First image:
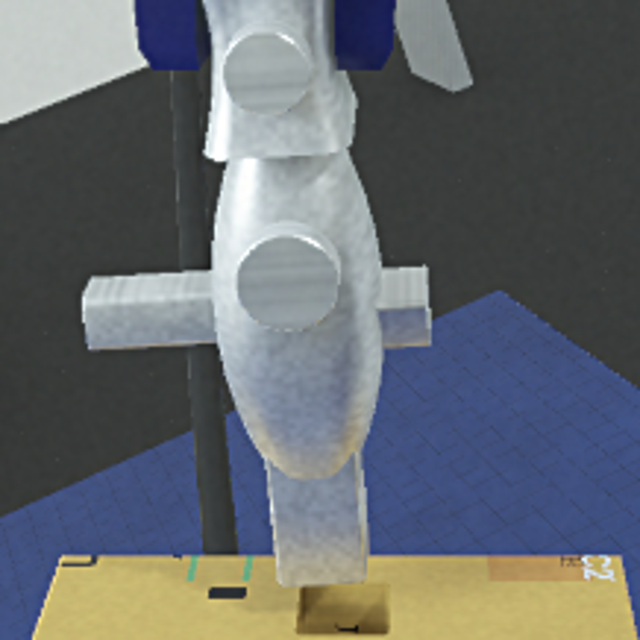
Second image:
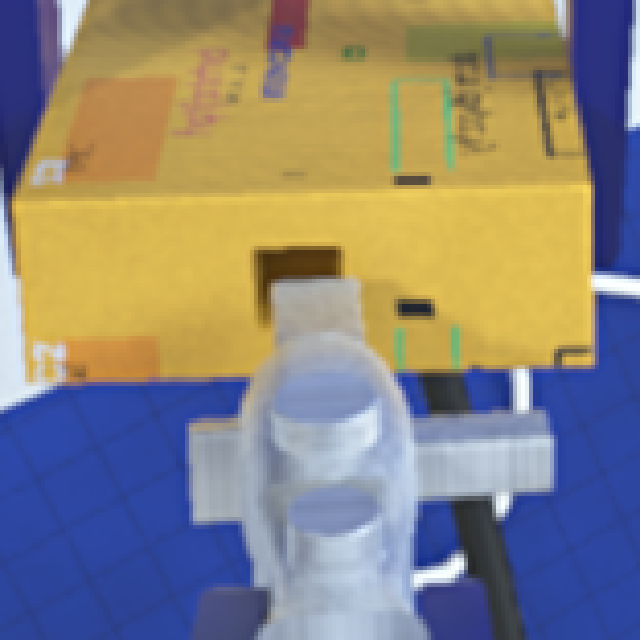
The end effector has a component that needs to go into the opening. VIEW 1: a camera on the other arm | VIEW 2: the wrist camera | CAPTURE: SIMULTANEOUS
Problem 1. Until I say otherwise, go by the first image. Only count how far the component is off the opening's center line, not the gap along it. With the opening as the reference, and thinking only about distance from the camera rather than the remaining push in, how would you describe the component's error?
Further from the camera than the target

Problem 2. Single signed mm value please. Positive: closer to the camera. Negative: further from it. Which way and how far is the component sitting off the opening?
-1

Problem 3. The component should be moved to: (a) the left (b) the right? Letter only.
b

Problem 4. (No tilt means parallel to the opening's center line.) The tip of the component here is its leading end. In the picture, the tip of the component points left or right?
right
